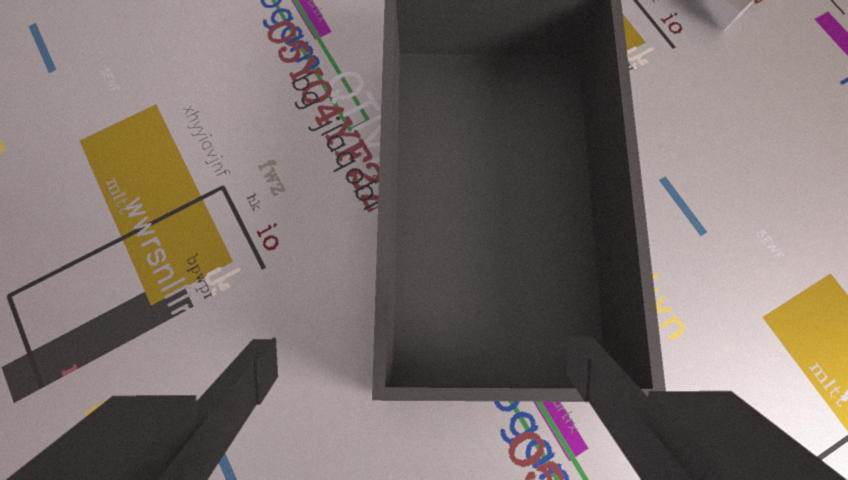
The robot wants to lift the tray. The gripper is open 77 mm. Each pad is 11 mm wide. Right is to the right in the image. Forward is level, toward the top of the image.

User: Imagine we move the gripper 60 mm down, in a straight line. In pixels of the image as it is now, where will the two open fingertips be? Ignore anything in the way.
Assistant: (321, 363) and (523, 362)

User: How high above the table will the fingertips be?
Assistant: 13 mm

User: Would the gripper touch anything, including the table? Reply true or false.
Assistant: true

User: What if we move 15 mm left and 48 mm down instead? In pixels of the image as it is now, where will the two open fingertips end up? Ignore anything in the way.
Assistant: (272, 362) and (488, 360)

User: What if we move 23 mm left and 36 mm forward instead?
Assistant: (207, 226) and (478, 224)

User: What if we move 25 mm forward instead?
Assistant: (284, 264) and (560, 262)

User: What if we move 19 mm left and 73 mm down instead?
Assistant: (281, 364) and (471, 363)

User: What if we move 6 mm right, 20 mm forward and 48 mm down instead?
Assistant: (332, 306) and (542, 304)

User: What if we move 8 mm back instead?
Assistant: (274, 390) and (569, 388)

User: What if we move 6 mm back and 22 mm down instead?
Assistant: (296, 379) and (548, 377)

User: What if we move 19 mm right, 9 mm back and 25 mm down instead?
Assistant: (358, 391) and (608, 389)
